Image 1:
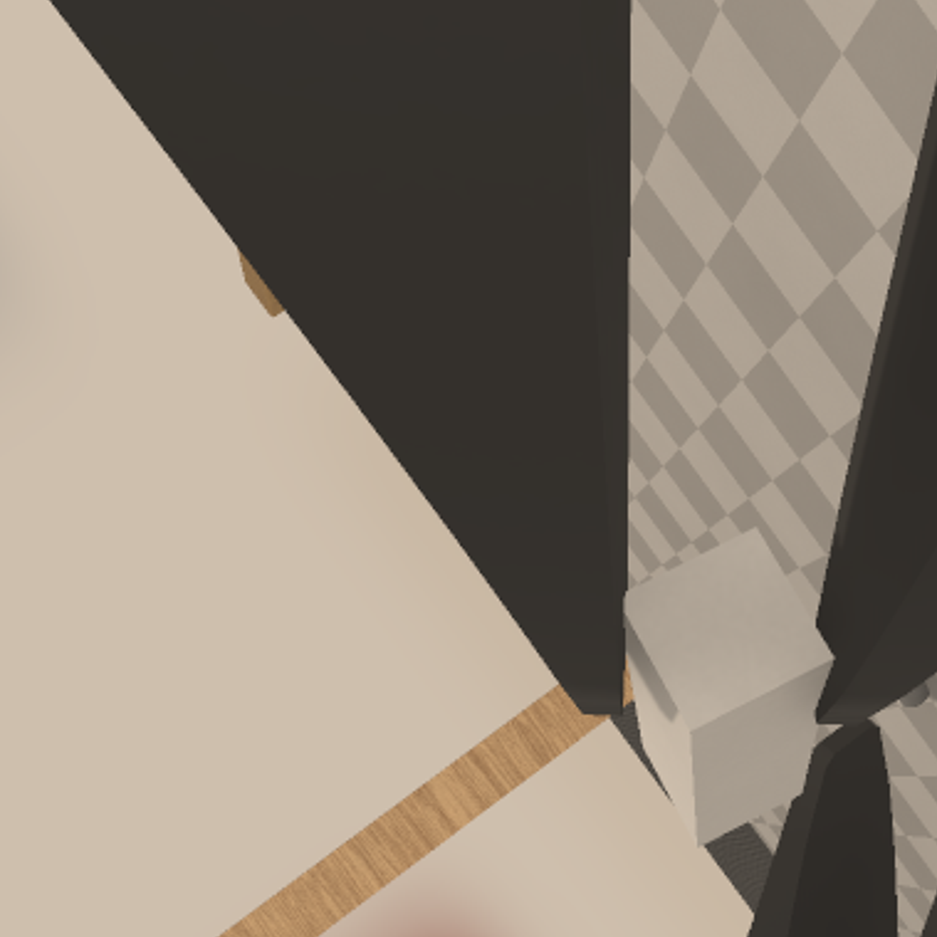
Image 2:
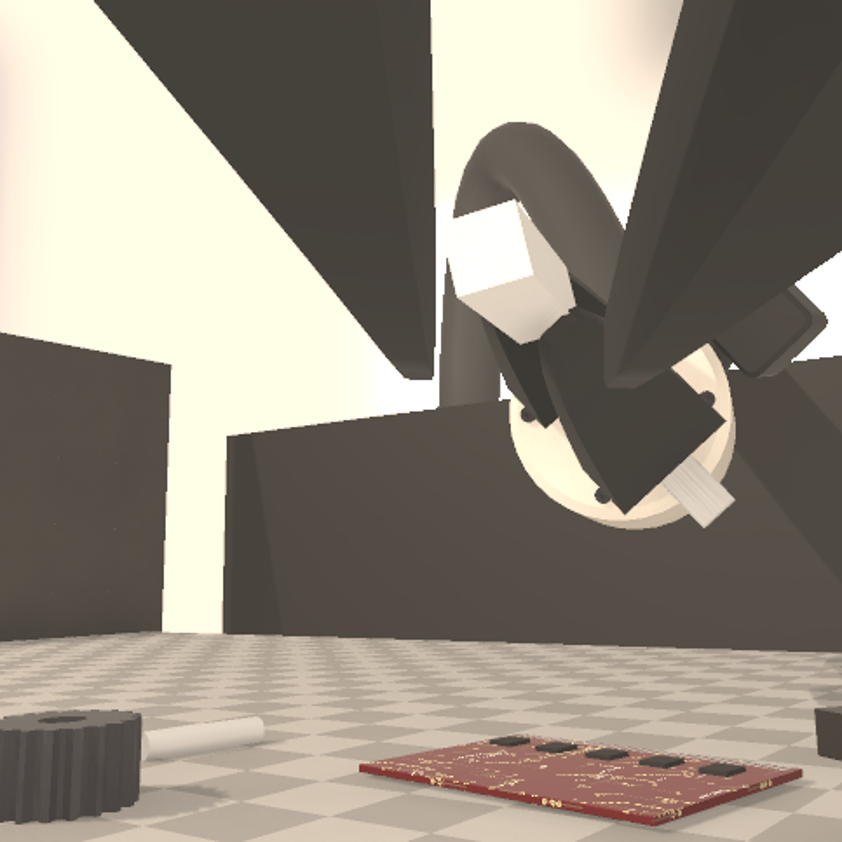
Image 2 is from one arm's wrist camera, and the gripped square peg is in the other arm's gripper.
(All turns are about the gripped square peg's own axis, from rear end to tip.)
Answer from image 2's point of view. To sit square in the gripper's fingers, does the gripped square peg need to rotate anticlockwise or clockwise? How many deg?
30° anticlockwise
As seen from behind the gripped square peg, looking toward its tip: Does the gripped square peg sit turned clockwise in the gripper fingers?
no
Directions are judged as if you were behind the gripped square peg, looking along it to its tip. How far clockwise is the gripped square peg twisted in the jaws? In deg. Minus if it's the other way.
-30
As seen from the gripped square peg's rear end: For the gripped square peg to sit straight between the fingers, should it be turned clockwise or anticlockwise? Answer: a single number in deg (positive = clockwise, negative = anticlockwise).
30
